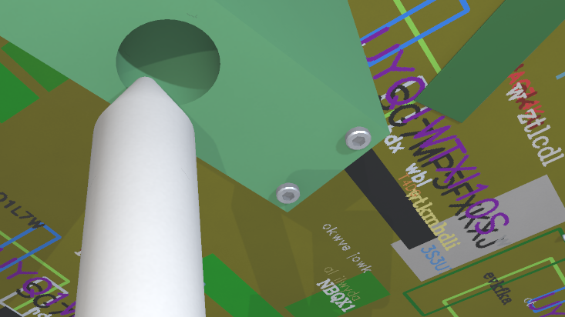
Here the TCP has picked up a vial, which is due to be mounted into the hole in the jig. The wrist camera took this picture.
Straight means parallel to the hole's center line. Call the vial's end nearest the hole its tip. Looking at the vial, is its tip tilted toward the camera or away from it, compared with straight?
away
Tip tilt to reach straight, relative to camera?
2° toward the camera.
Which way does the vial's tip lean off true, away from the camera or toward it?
Away
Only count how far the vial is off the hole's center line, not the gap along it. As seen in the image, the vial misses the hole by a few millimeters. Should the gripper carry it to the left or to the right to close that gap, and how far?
To the right, 4.8 mm
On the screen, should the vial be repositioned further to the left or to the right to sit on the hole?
It should be repositioned further to the right.
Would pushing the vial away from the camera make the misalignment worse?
Yes
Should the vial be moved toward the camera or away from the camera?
toward the camera
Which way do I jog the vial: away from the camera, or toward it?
toward
